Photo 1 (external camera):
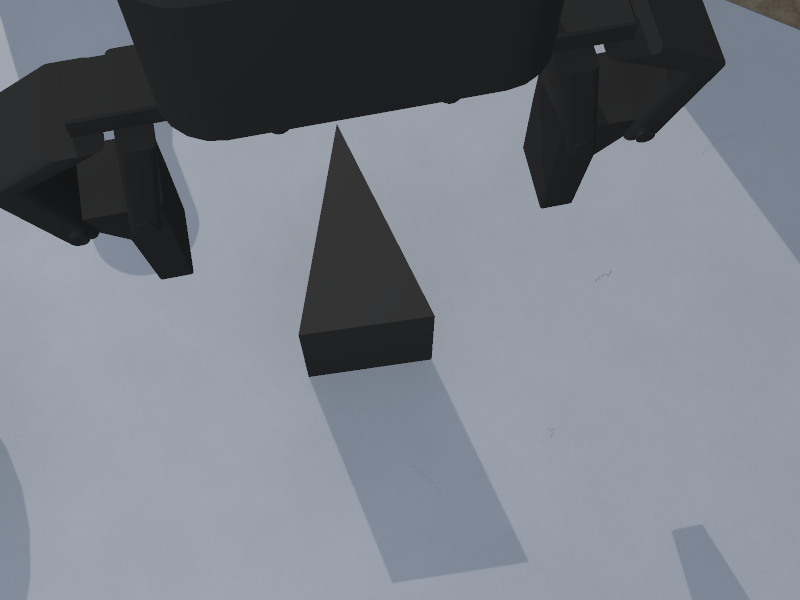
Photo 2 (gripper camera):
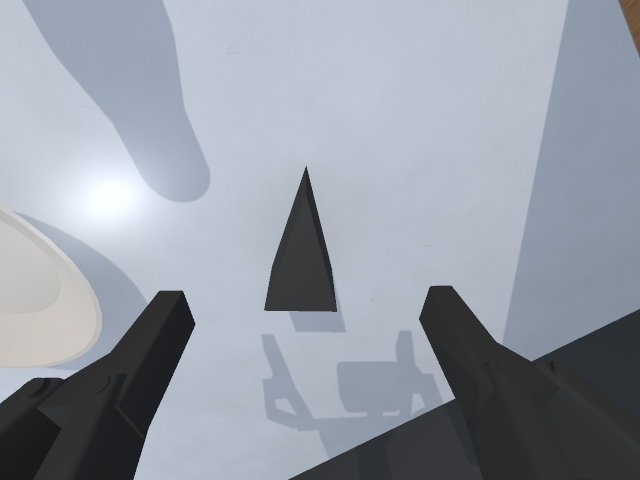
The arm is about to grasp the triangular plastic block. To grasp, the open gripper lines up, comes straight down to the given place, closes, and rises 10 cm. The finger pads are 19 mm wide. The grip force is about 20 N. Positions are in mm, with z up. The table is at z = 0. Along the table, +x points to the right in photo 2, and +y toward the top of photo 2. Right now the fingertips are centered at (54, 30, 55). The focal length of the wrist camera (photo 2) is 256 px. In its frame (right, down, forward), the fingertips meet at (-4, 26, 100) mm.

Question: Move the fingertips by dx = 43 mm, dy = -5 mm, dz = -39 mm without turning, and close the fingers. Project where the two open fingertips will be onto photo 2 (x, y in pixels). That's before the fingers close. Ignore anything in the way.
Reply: (303, 256) and (472, 254)

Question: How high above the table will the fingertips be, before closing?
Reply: 16 mm

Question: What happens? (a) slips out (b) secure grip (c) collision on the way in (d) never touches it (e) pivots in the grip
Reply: c

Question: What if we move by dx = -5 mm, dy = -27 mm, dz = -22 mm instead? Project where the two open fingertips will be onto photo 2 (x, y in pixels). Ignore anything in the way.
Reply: (211, 313) and (387, 309)

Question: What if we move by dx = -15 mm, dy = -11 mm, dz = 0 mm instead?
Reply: (159, 328) and (383, 322)

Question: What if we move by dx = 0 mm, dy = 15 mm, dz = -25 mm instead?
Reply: (202, 240) and (409, 238)

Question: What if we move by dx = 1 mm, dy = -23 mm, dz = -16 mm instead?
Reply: (217, 315) and (403, 311)
